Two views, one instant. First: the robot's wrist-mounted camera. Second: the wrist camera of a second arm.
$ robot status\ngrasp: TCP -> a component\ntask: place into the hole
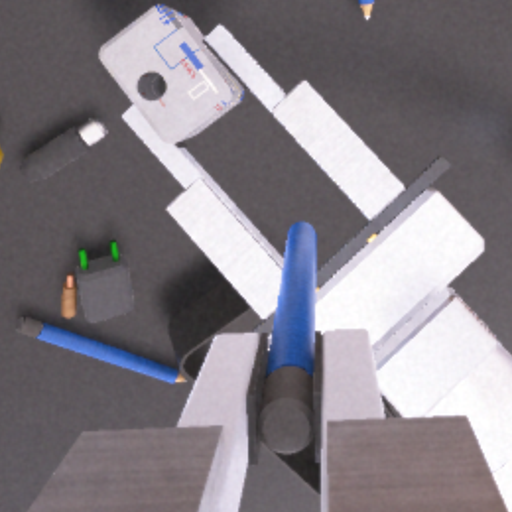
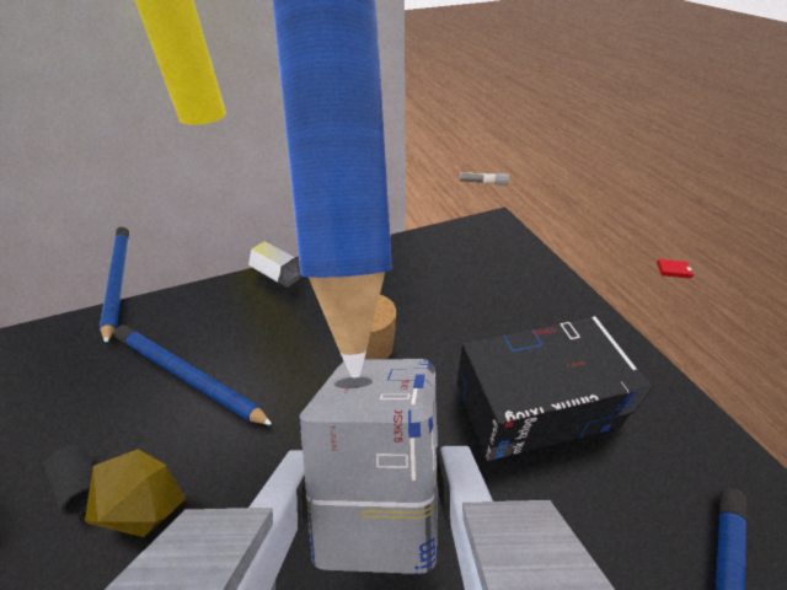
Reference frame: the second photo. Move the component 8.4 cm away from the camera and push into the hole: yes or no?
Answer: Yes. It's already straight, so go ahead.
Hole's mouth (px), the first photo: [151, 86]
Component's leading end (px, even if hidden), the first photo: [302, 226]
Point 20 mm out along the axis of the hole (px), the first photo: [138, 86]
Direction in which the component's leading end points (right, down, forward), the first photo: [-0.02, -0.06, 1.00]
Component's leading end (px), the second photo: [355, 376]
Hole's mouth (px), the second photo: [353, 381]
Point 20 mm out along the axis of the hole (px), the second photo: [349, 320]
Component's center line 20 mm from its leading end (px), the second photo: [341, 199]
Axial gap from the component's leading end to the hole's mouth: 2.9 cm
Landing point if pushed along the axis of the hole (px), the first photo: [304, 212]

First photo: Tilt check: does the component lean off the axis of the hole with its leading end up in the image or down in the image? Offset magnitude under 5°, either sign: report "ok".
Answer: ok

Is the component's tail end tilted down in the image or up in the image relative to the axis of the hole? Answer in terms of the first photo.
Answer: Down
